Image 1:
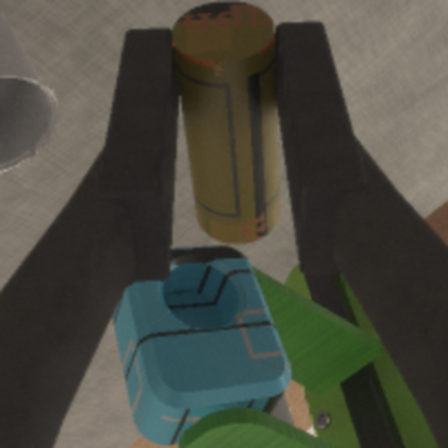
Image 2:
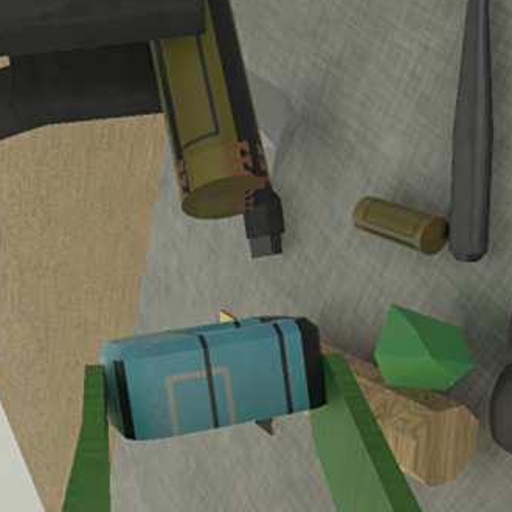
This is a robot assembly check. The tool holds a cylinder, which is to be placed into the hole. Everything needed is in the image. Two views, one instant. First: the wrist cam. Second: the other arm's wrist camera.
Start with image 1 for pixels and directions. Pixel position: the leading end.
[238, 210]
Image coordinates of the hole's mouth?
[202, 291]
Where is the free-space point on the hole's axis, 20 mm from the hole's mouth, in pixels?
[228, 230]
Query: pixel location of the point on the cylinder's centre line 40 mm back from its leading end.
[225, 56]
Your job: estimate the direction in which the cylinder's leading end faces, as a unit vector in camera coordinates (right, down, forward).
[0.07, 0.78, 0.62]
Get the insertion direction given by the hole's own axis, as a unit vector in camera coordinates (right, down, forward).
[-0.27, 0.79, 0.56]
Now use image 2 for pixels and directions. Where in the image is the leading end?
[226, 198]
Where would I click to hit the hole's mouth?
[228, 325]
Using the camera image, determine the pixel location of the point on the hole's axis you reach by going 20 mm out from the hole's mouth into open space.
[214, 219]
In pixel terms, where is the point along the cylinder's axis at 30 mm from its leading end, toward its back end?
[197, 58]
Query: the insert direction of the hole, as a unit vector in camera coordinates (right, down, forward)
[0.14, 0.98, 0.12]
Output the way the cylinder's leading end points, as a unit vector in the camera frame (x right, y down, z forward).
[0.17, 0.96, -0.23]
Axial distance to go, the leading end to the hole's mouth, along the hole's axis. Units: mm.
23.4 mm
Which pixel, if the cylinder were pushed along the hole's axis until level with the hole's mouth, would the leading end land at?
[243, 323]
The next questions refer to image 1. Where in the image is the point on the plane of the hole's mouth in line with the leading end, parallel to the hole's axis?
[208, 281]
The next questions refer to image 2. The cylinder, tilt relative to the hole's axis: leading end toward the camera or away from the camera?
toward
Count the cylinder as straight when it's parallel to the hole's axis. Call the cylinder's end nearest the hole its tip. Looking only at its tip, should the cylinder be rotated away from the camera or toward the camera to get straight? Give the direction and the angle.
Away from the camera, 19.6°
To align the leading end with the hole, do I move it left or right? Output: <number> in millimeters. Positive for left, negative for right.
2.8
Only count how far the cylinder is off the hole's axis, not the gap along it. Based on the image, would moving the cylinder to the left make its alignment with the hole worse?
No
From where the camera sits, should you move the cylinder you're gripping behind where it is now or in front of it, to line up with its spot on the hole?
Behind
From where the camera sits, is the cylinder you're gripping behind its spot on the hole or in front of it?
In front
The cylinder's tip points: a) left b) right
b
